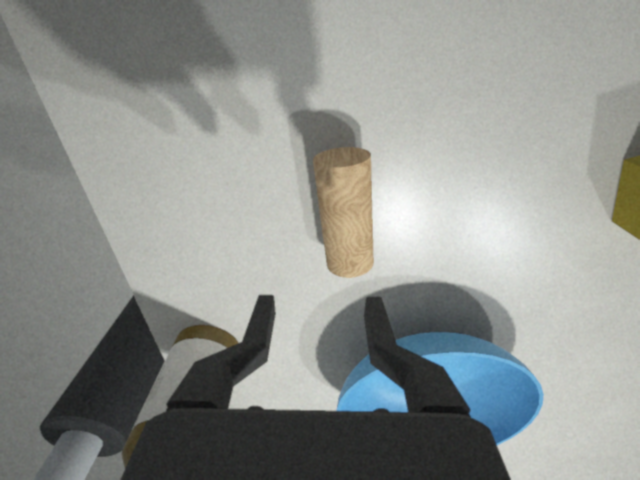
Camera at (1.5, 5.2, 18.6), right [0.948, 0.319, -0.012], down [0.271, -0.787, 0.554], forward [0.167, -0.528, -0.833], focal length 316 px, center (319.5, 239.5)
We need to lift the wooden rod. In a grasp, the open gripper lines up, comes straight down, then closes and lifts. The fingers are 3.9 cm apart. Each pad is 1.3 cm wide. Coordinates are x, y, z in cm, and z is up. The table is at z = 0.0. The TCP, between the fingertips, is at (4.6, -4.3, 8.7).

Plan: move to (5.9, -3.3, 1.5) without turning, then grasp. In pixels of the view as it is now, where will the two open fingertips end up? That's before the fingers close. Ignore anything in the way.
(314, 214) and (378, 215)

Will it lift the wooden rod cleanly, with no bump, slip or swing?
Yes.
